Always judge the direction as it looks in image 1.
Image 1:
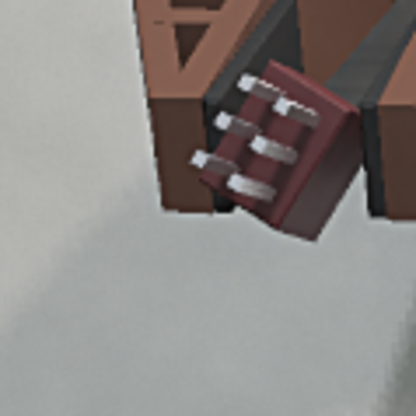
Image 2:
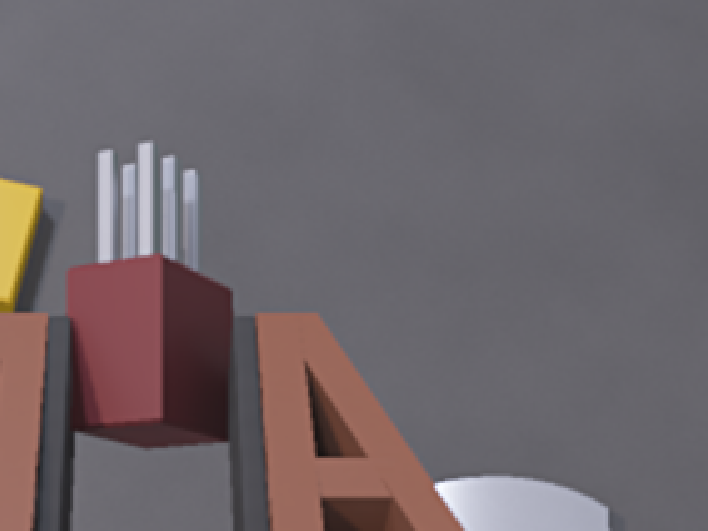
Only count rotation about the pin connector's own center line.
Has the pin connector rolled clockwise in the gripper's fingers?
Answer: yes

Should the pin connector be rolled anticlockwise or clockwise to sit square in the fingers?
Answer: anticlockwise
